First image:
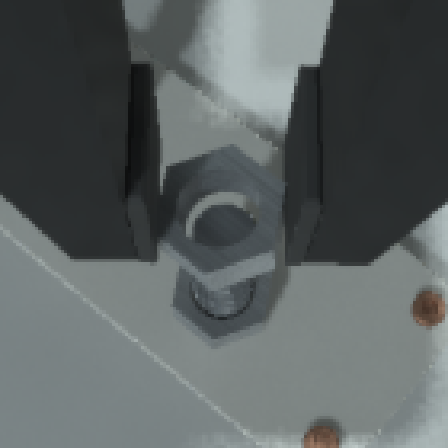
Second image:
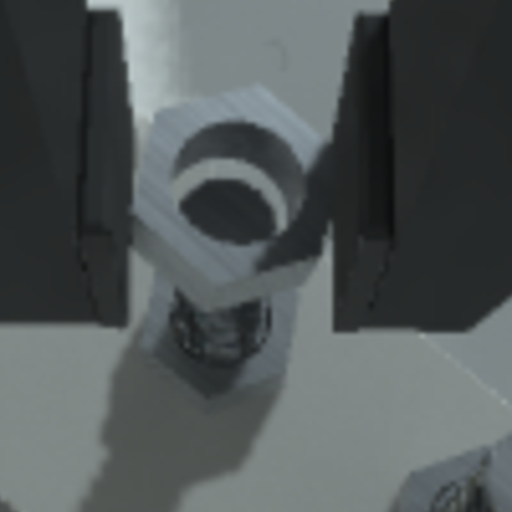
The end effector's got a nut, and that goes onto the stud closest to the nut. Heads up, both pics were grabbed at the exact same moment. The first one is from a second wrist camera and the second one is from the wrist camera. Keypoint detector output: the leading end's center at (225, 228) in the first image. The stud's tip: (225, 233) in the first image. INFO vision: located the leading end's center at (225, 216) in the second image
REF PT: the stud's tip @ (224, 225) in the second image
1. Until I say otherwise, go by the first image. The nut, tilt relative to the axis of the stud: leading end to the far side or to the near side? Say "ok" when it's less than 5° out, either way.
ok
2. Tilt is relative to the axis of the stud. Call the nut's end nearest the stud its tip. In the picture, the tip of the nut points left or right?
right
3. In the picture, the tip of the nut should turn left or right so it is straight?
left
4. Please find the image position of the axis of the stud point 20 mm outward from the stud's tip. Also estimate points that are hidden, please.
(228, 164)
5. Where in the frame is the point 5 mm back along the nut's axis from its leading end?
(220, 213)
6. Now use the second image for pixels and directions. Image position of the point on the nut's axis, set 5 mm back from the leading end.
(234, 191)
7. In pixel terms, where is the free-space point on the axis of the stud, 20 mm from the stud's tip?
(229, 109)
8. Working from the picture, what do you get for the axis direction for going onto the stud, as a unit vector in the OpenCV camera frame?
[0.00, 0.15, 0.99]
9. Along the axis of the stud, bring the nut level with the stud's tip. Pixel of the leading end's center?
(224, 225)
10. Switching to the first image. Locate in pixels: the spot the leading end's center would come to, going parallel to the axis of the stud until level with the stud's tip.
(224, 234)
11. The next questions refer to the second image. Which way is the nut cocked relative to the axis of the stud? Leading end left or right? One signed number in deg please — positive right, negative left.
-6
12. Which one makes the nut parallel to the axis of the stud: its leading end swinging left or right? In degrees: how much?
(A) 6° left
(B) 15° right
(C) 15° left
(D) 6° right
D
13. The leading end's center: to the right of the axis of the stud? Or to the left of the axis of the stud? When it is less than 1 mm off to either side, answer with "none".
none
